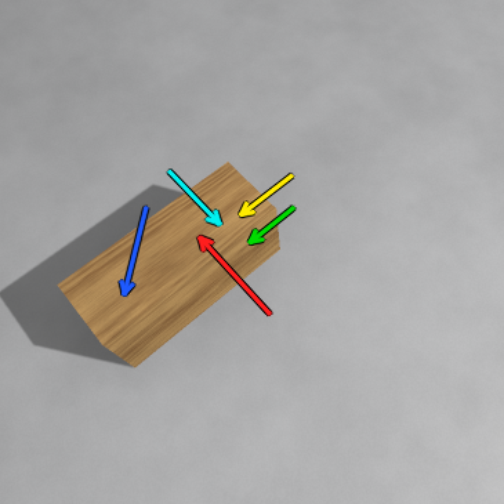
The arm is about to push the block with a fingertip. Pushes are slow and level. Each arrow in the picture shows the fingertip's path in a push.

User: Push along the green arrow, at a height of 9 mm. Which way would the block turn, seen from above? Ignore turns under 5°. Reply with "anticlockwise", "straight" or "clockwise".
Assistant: straight
